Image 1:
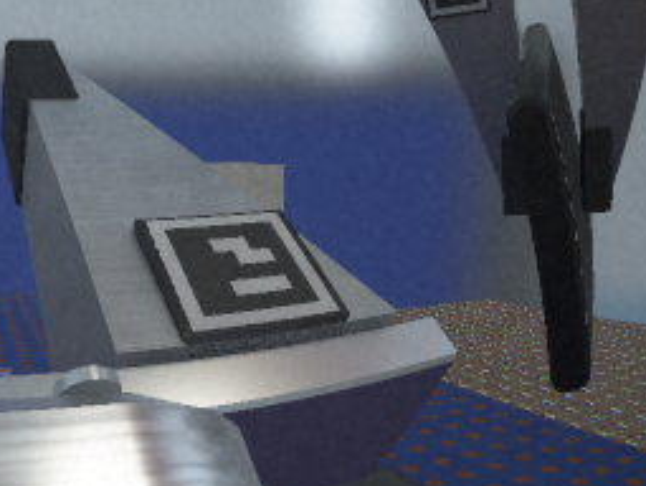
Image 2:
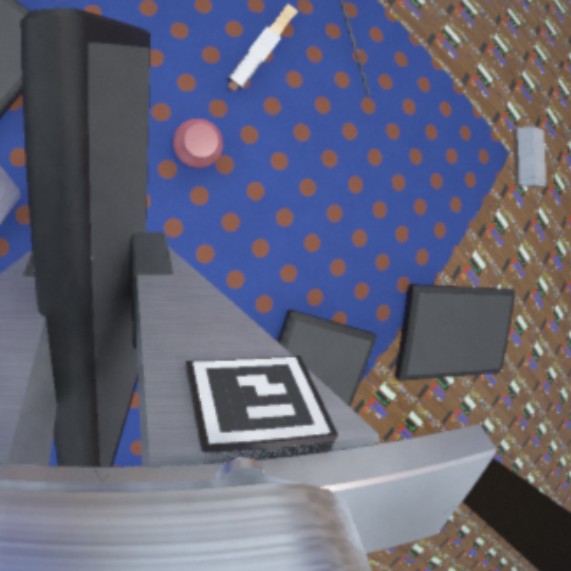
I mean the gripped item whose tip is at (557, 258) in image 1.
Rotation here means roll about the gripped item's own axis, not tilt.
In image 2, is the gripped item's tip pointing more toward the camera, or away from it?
Away

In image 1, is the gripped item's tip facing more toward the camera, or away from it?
Toward

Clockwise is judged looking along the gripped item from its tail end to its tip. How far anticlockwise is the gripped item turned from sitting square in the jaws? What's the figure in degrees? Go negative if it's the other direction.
-12
